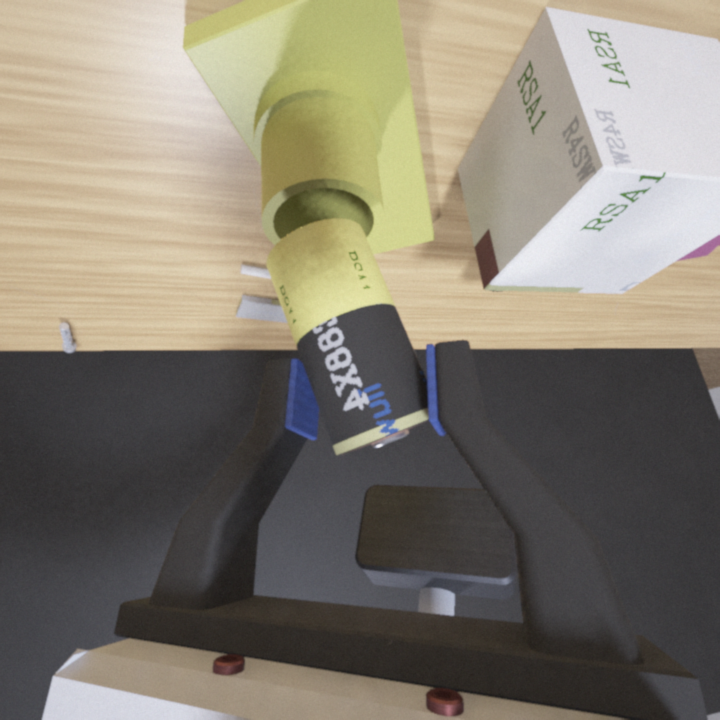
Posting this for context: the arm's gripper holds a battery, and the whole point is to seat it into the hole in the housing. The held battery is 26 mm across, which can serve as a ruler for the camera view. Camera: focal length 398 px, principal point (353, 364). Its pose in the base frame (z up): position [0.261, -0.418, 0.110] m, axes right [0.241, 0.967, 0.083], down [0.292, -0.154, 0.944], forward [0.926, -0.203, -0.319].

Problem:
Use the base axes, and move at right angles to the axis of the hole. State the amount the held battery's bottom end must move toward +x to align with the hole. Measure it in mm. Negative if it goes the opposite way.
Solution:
6.5
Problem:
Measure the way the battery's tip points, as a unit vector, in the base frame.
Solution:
[-0.18, -0.25, -0.95]
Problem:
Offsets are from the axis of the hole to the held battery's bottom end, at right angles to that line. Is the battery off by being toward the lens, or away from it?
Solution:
Toward the lens, 6.0 mm.
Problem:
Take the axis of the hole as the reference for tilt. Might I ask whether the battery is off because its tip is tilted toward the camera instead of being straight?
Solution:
Yes
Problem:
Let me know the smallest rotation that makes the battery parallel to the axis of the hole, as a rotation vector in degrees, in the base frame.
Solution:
[14, -11, 0]
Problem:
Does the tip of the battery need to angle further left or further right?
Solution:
Further right
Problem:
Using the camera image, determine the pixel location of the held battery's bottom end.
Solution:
(315, 250)
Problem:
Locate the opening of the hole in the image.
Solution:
(324, 225)
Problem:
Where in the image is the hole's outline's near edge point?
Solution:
(322, 188)
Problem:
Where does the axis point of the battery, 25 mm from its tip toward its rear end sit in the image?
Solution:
(350, 338)
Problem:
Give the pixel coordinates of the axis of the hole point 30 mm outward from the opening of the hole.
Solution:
(331, 322)
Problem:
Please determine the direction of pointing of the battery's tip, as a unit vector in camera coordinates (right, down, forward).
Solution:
[-0.36, -0.91, 0.18]
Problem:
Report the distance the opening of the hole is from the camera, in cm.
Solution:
11.8 cm
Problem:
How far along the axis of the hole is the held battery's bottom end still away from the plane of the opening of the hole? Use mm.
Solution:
12.2 mm
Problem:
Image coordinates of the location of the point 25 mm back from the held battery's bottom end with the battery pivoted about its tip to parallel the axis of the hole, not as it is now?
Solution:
(320, 340)
